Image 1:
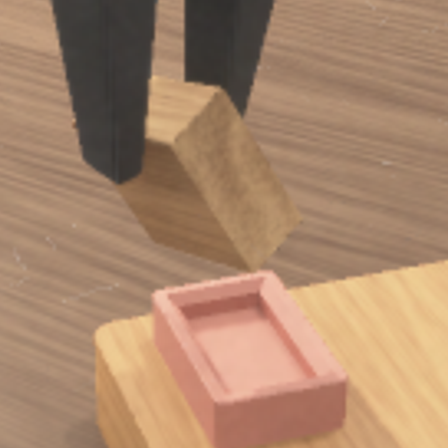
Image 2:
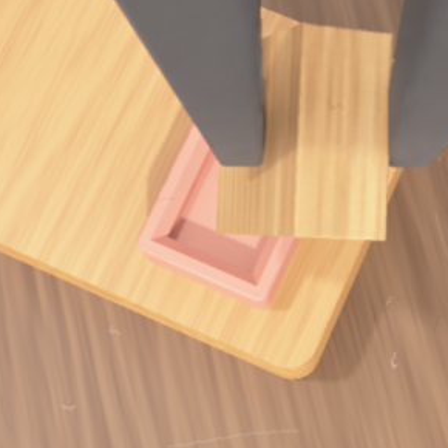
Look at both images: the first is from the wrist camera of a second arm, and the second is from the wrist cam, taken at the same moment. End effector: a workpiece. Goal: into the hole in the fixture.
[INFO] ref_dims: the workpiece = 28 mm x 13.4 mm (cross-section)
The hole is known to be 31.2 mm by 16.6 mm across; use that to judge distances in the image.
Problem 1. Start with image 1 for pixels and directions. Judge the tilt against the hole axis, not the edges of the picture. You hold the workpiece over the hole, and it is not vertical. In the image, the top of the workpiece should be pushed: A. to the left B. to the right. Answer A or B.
B
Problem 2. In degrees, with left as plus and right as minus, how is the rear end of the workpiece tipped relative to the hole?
+27°
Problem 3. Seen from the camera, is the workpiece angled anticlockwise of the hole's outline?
Yes
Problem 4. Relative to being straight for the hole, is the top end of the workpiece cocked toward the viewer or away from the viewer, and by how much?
Toward the viewer, 10°
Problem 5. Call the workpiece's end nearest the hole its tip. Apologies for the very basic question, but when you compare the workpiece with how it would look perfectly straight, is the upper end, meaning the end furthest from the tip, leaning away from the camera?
No
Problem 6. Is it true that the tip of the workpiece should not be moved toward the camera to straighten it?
No
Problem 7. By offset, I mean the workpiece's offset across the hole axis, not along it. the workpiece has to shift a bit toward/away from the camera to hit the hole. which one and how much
away, 1 mm
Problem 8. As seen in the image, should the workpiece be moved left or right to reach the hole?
Right
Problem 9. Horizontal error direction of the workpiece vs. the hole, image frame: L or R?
L
